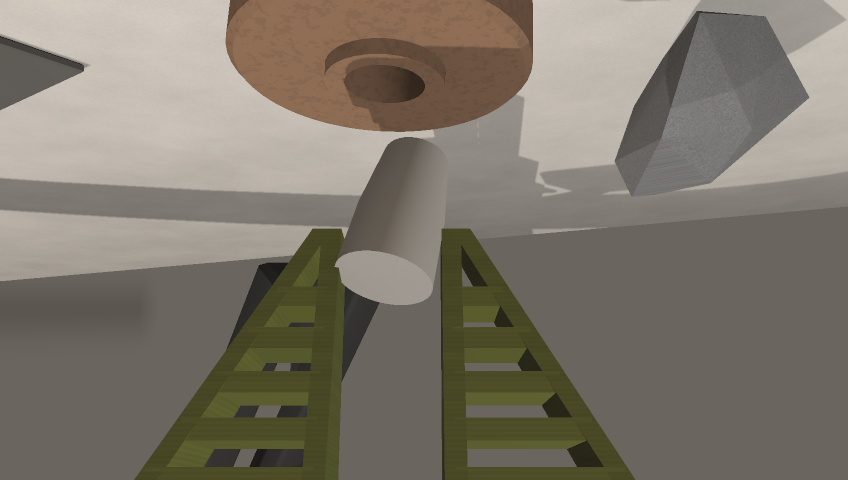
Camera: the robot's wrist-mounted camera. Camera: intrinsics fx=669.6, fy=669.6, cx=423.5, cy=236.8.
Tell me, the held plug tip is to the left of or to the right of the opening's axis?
Right
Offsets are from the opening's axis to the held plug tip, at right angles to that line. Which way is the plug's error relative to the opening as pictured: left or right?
Right
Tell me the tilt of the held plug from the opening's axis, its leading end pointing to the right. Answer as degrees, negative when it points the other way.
11
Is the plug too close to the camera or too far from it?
Too close
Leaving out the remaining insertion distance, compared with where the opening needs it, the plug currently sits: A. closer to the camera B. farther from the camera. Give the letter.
A
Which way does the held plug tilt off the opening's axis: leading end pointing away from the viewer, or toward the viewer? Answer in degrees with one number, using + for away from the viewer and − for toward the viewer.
19
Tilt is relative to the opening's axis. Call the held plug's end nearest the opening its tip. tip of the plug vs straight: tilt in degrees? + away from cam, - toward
+19°
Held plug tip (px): [416, 159]
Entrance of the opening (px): [384, 85]
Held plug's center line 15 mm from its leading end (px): [394, 237]
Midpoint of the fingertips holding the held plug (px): [392, 237]
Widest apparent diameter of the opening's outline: 81 px
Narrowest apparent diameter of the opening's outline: 38 px
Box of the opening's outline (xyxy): [344, 64, 424, 103]
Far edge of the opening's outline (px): [384, 102]
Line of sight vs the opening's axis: 63°
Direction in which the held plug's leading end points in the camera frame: [0.20, -0.81, 0.55]
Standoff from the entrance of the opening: 16 mm
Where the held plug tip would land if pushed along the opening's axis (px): [419, 69]
